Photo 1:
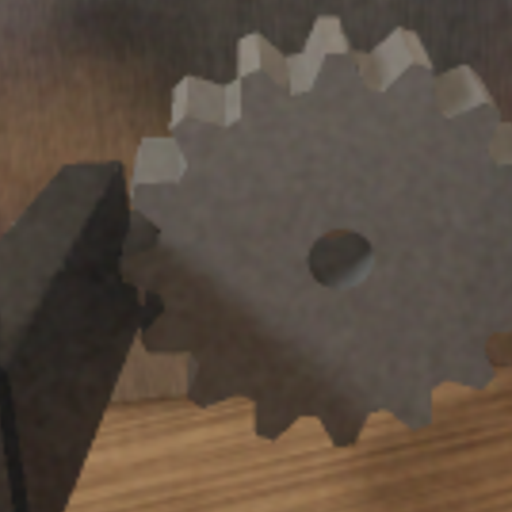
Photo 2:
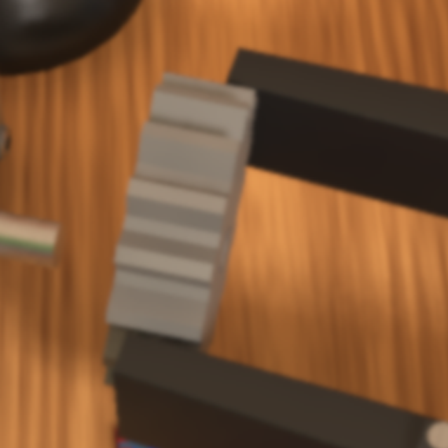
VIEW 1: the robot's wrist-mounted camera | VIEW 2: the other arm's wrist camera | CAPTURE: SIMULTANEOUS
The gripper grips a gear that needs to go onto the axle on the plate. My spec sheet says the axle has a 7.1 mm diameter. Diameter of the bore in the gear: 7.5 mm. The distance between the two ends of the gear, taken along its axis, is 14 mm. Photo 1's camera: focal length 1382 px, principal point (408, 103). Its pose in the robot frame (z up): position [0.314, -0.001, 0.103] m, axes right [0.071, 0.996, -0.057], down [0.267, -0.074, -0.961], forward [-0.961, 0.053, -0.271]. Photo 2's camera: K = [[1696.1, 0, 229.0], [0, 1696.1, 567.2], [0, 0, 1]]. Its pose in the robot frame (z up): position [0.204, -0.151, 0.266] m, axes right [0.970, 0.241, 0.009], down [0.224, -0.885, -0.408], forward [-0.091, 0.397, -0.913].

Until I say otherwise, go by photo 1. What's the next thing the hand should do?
Swing the gear's back end 4° towards the camera, pivoting on its leading end. Move the gear 4.6 mm left and 1.0 mm away from the camera. Then push it straight on.

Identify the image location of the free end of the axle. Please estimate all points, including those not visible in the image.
(293, 190)

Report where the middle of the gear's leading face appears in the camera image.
(331, 210)

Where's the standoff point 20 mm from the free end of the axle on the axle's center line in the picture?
(295, 246)

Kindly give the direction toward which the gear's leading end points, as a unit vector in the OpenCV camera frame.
[-0.13, -0.33, 0.94]

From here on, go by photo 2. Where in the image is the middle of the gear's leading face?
(136, 232)

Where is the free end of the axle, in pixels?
(58, 246)

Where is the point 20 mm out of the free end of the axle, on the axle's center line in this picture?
(183, 270)

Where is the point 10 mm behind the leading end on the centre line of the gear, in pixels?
(199, 245)

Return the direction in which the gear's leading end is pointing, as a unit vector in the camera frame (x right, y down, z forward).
[-0.98, -0.20, 0.01]

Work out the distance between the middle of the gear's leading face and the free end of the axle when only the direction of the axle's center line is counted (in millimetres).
11.4

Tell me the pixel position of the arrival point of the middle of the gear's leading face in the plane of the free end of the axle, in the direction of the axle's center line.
(66, 218)

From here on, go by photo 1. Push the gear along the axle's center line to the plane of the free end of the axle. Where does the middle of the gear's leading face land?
(328, 180)
